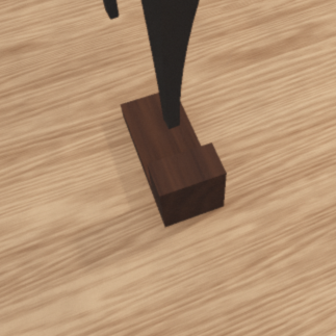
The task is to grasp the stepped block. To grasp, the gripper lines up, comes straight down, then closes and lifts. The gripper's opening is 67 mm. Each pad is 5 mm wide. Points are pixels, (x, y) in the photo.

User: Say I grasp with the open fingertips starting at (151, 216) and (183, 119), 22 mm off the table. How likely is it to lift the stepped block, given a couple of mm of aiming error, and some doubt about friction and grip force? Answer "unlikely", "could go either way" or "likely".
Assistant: could go either way
